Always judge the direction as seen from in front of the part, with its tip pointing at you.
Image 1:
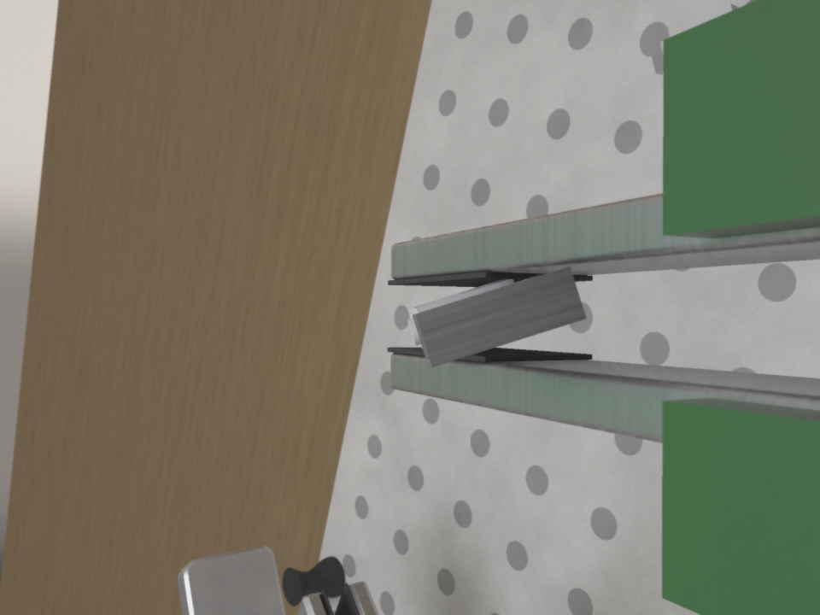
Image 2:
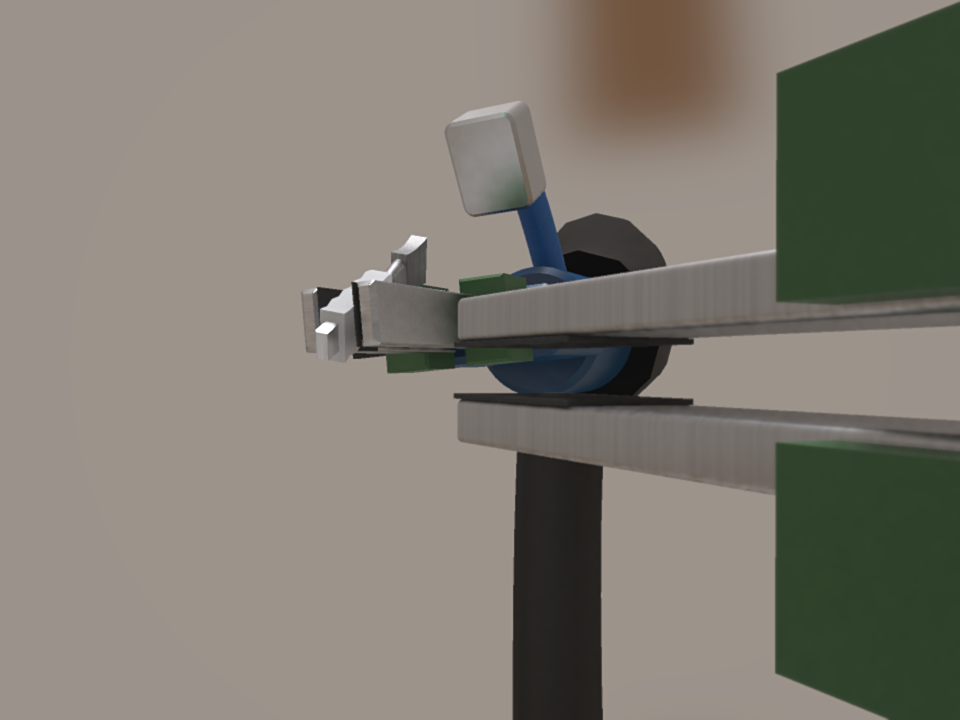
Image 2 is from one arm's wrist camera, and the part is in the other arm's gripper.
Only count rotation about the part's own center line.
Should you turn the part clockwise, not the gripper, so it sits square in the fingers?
no
